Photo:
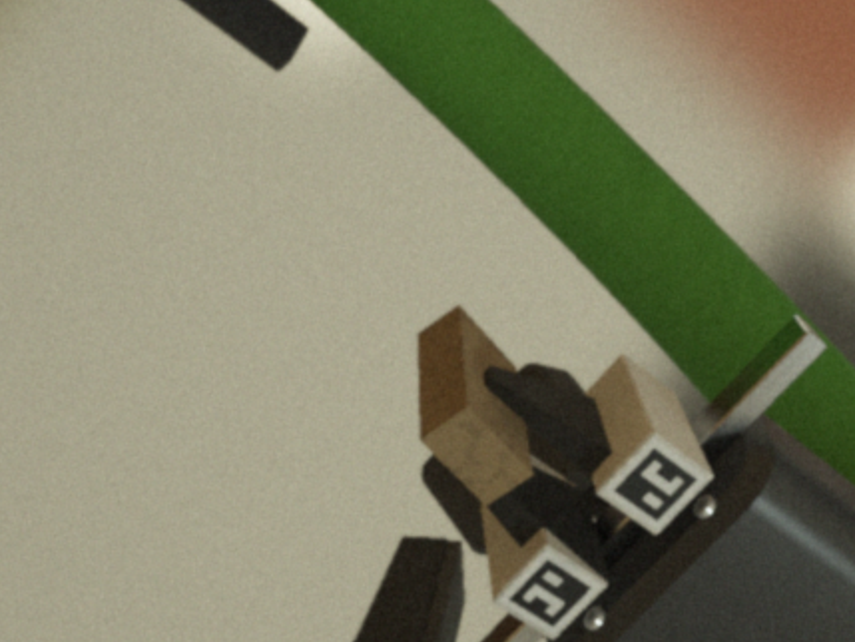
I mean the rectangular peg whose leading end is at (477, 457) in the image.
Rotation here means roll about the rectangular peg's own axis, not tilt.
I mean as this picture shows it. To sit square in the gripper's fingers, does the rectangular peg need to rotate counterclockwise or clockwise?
counterclockwise
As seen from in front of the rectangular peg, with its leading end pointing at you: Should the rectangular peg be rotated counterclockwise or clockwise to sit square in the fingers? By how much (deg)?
12° counterclockwise
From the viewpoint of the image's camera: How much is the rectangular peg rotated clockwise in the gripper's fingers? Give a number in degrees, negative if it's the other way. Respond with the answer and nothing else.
12
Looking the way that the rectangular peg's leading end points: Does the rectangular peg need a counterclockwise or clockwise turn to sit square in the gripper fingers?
clockwise
